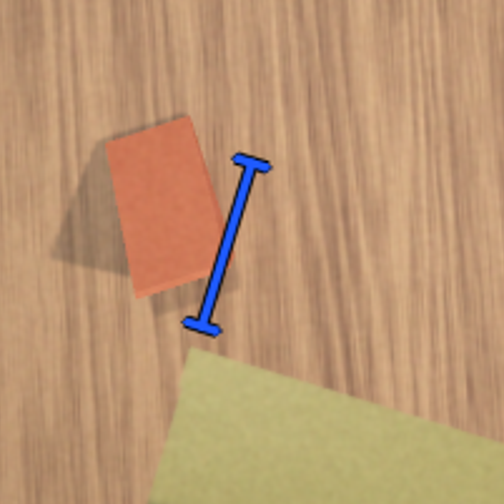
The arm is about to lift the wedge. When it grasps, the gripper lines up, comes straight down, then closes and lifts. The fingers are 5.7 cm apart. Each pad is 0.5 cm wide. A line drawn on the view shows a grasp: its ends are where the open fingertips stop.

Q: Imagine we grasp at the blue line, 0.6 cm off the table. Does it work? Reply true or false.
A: false
